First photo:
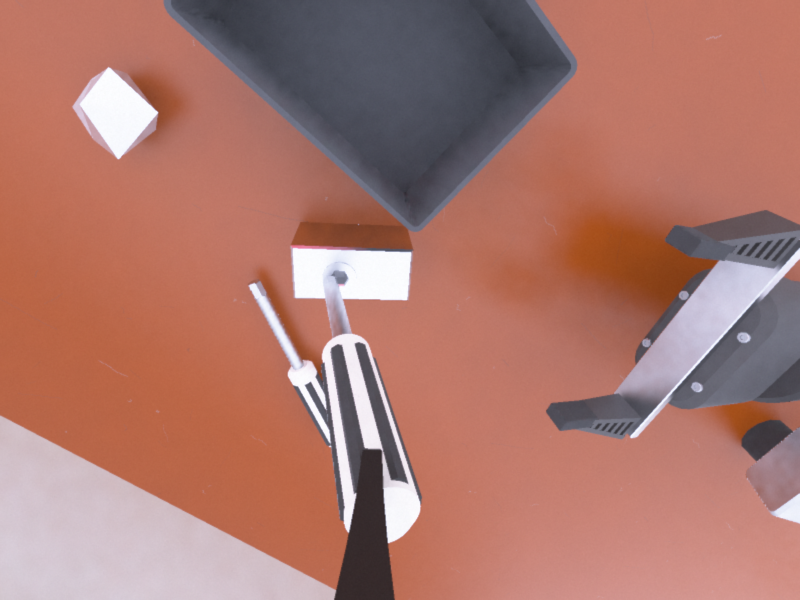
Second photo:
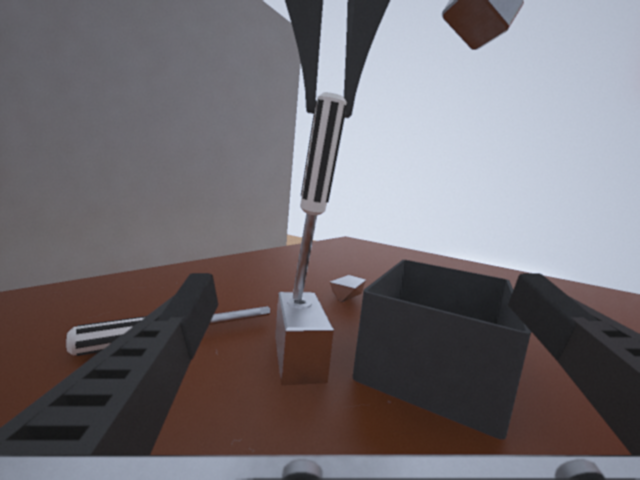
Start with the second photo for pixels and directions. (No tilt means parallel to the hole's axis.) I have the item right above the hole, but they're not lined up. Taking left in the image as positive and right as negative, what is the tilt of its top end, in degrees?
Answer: -4°

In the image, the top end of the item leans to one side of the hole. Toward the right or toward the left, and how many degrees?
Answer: Toward the right, 4°

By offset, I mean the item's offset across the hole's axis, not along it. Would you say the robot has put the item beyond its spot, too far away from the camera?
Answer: Yes

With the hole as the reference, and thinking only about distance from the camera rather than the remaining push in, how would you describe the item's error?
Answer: Further from the camera than the target

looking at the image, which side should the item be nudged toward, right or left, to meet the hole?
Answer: right

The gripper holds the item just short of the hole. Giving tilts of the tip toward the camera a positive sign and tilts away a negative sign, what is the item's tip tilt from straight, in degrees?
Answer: -8°
